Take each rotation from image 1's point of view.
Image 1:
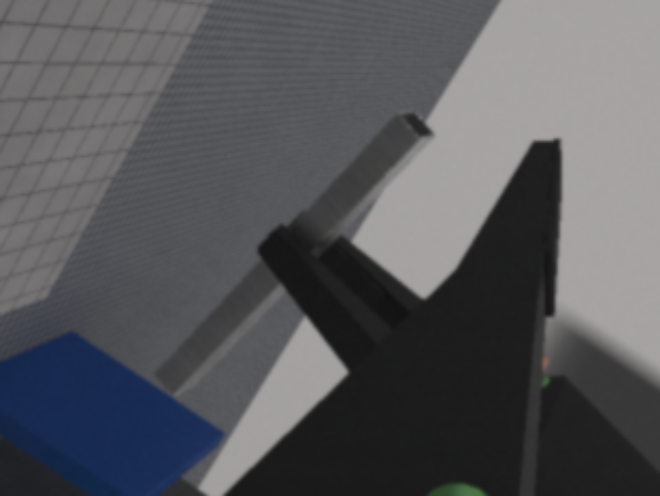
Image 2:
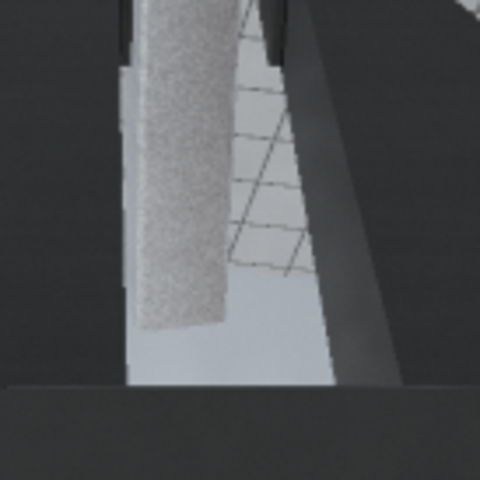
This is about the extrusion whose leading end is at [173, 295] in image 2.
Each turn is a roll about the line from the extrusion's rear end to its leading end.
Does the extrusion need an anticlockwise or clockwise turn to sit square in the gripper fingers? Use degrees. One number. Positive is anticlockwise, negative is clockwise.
9
